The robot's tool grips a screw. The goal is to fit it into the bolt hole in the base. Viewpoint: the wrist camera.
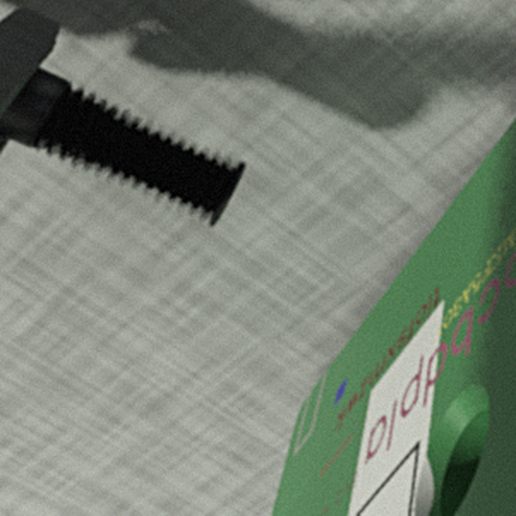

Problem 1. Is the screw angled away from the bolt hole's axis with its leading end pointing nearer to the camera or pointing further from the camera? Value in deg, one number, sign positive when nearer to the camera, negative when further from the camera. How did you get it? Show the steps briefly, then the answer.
If it were straight, the screw would be seen about 86° from end-on
It's seen about 86° from end-on
Its tail end leans 86 - 86 = 0°
=> 0
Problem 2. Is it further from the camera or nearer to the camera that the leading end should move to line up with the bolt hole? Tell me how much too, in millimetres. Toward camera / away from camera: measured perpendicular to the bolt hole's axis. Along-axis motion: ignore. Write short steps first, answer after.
Leading end at [230, 195], bolt hole at [451, 458]
Gap along the axis ≈ 30.3 mm
Pushed straight in, it lands at [424, 284]
Its miss has a component of 89.5 px further from the camera
Scale that way ≈ 2.49 px/mm
Offset = 89.5 / 2.49 = 35.9 mm
=> Nearer, 35.9 mm
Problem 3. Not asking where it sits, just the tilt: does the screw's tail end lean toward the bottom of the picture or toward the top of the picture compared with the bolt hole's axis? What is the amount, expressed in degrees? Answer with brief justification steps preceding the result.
Leading end at [230, 195]
20 mm back along its center line: [88, 131]
If it were straight, that would be at [88, 130]
The difference has a component of 0.9 px toward the bottom of the picture
At about 8.03 px/mm, that's 0.9 / 8.03 = 0.1 mm
Its tail end leans asin(0.1 / 20) = 0° that way
=> 0 degrees
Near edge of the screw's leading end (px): [233, 194]
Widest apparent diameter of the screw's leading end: 73 px
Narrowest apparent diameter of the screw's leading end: 5 px
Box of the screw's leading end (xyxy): [212, 163, 247, 227]
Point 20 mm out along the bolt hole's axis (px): [276, 387]
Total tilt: 1 degree
